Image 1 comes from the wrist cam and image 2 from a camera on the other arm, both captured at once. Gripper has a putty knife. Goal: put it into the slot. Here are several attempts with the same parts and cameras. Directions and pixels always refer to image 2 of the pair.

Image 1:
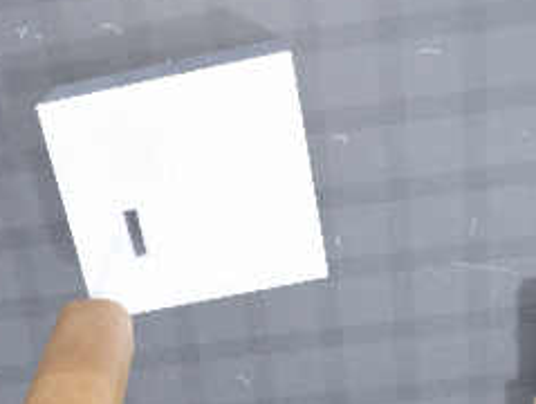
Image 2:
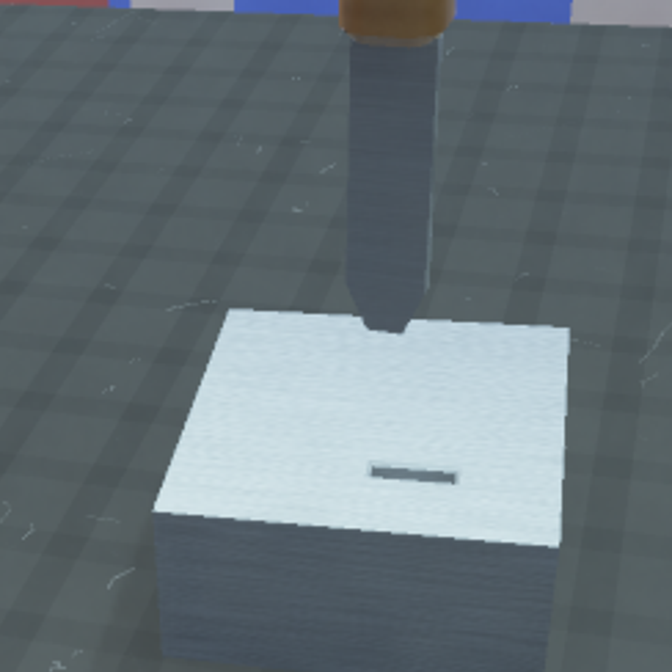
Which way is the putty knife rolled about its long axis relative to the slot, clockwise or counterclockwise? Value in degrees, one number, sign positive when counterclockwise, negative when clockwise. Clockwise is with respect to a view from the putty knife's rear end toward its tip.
-10

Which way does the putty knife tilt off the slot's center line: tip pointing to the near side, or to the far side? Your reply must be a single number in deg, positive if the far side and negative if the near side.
0

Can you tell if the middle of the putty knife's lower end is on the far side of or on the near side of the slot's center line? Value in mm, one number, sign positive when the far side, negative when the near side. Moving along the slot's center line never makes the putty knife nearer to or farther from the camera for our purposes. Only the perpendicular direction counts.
0.3

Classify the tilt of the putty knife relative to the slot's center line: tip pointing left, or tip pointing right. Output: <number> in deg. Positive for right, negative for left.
0
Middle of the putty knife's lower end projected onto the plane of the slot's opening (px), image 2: (380, 469)

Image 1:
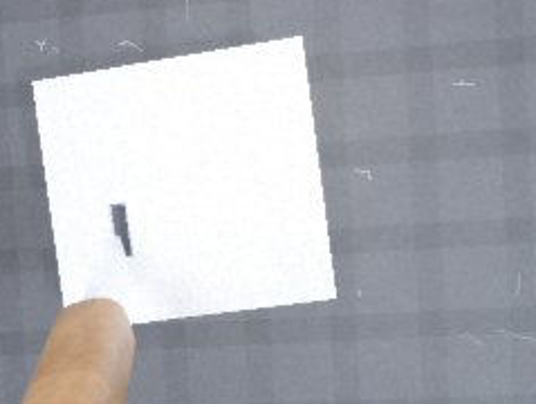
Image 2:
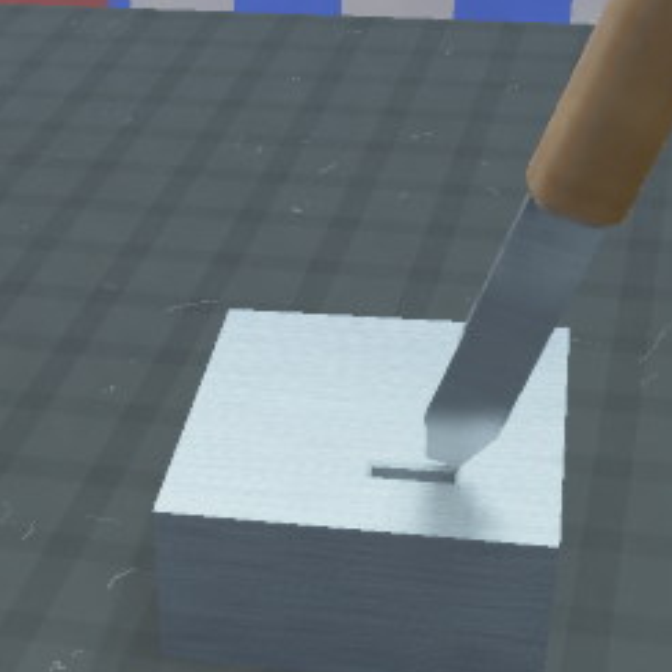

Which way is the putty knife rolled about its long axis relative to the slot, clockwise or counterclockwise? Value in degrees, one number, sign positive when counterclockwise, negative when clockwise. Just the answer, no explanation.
5

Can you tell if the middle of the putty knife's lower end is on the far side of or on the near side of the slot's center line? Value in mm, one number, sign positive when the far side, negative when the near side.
-0.2

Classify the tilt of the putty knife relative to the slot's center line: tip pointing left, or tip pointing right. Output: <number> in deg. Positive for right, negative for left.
-20
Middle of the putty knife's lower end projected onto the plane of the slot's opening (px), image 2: (440, 473)

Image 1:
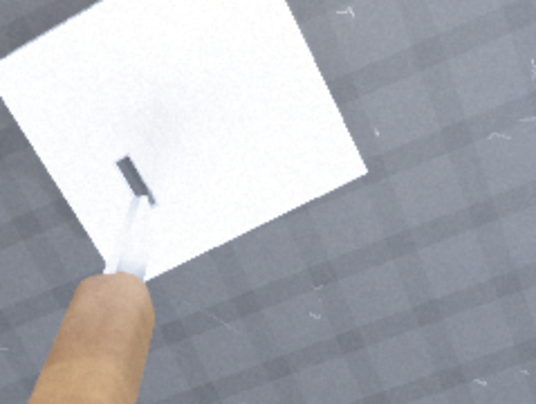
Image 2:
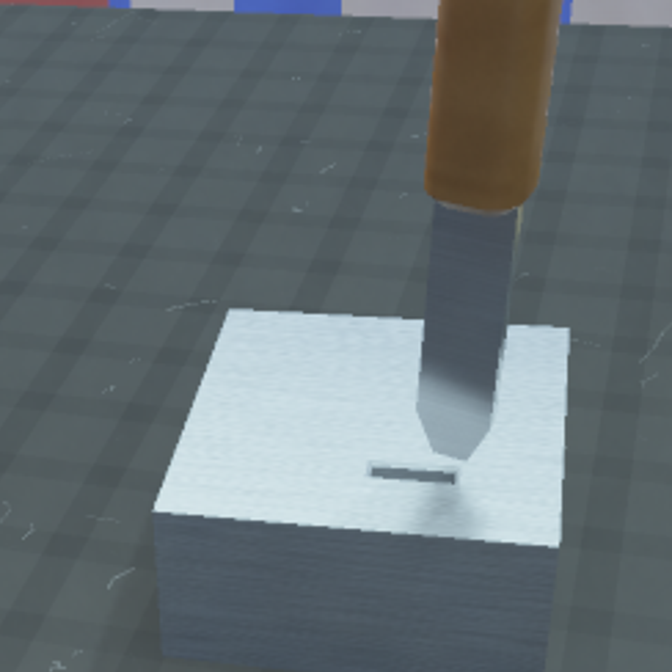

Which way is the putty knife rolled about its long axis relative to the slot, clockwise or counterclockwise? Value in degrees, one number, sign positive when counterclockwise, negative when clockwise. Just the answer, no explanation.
-17

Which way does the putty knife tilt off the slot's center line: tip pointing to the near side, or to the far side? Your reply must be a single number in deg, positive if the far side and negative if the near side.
3

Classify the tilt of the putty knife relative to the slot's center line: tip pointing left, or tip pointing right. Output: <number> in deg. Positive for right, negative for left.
-2
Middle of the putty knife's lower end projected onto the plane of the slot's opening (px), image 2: (449, 473)

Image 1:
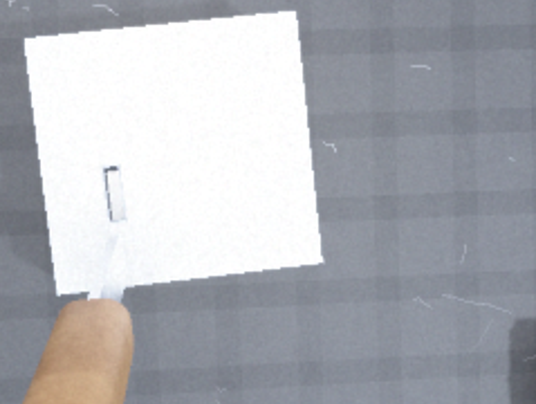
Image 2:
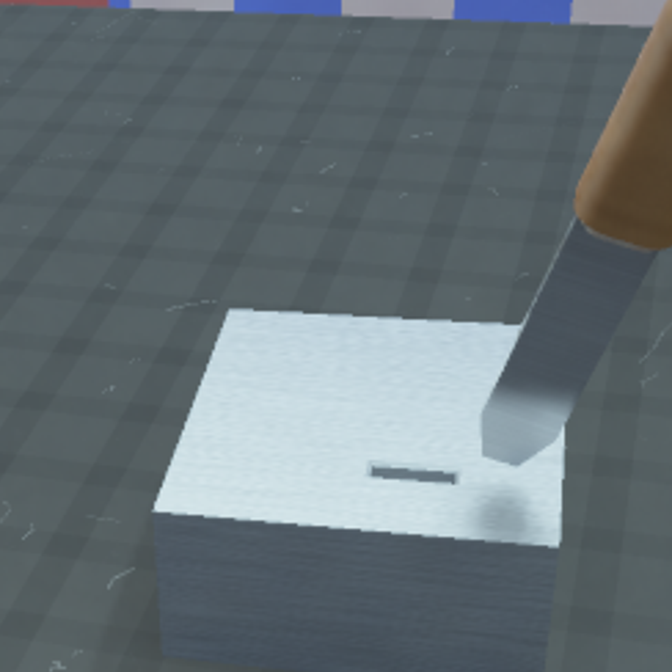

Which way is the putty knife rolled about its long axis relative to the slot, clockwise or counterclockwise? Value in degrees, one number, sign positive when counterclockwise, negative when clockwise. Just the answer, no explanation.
-1

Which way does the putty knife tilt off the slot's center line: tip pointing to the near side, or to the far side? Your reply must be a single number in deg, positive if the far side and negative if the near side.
8

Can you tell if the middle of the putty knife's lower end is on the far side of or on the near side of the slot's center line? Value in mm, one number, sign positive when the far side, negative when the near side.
-0.3

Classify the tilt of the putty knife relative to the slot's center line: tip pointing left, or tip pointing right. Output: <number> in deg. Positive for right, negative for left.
-16
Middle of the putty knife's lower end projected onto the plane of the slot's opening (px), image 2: (498, 477)
